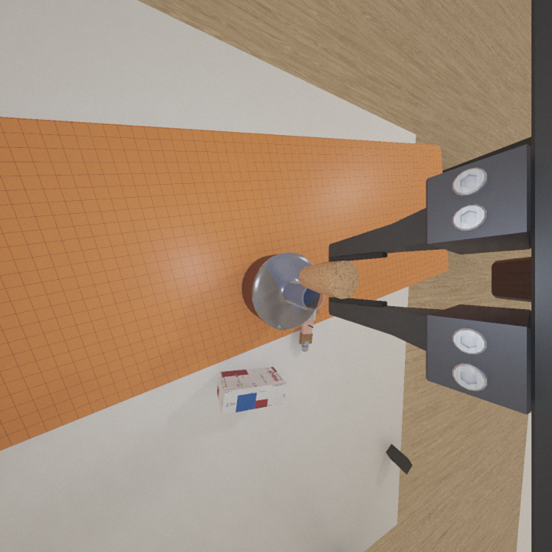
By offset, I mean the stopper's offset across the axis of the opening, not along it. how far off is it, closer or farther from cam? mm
closer, 18.9 mm
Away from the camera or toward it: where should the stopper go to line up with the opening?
Away from it
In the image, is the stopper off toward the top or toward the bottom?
Top
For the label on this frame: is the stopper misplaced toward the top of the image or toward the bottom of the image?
Top
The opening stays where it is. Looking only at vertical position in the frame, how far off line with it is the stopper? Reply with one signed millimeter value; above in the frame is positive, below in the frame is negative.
+12.7 mm
